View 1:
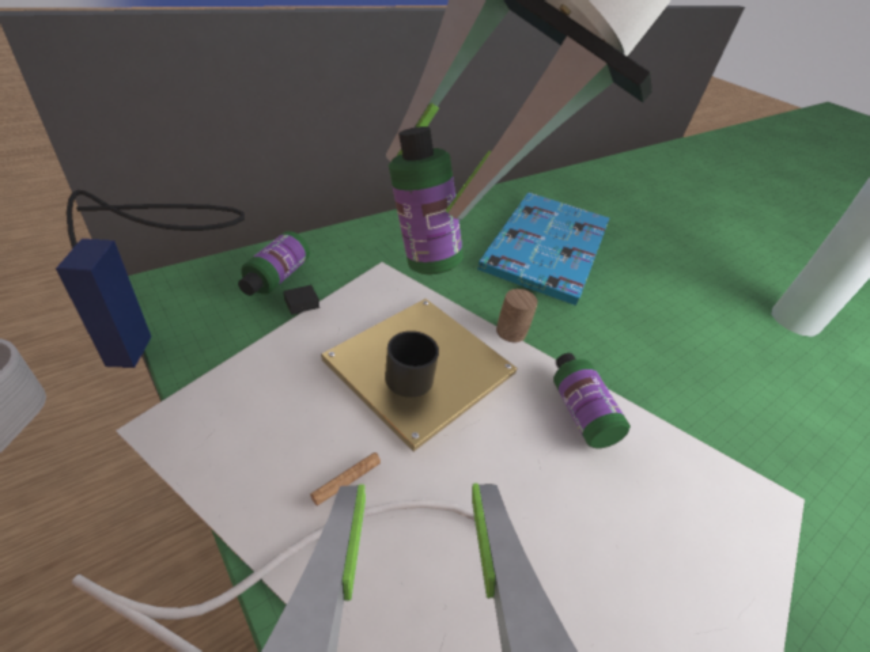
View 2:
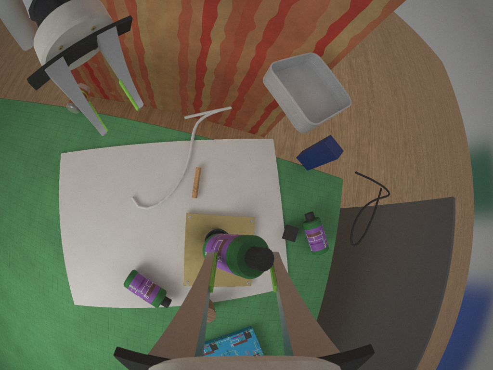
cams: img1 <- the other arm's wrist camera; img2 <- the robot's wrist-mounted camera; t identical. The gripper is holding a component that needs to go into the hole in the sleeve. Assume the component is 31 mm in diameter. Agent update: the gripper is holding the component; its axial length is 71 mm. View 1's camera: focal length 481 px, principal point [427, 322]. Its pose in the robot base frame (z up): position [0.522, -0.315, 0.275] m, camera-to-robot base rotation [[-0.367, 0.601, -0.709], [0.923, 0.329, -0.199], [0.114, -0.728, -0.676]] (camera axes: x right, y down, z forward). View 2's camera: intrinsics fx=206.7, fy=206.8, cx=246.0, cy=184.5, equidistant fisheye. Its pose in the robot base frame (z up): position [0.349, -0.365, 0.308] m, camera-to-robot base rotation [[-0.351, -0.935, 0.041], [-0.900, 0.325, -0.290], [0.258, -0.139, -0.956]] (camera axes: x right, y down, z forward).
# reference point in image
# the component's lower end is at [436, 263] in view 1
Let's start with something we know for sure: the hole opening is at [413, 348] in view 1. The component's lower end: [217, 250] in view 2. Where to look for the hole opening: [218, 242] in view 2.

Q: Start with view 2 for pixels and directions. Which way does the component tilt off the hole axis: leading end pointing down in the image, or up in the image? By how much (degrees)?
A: Down, 3.5°
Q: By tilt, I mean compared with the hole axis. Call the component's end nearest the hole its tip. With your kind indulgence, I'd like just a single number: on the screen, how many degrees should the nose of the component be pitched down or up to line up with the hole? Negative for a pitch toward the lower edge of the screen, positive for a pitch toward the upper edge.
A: +3.5°
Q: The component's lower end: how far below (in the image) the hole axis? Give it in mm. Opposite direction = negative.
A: -3.9
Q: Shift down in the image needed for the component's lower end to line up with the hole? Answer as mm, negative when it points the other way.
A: 3.9
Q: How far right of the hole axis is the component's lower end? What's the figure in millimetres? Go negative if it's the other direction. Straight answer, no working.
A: -10.9
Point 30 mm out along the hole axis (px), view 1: [417, 316]
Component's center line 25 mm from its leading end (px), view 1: [429, 220]
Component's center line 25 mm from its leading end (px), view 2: [230, 252]
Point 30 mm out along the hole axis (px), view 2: [221, 245]
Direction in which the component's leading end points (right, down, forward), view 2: [-0.54, 0.18, 0.82]
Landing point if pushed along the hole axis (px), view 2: [209, 239]
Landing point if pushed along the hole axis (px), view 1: [420, 360]
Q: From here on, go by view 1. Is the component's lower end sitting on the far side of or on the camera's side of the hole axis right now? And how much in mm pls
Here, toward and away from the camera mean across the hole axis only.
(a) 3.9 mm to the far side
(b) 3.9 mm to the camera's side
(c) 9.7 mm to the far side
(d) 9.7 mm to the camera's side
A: d
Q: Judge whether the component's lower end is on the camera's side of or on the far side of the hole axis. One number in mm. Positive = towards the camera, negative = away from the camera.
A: 9.7
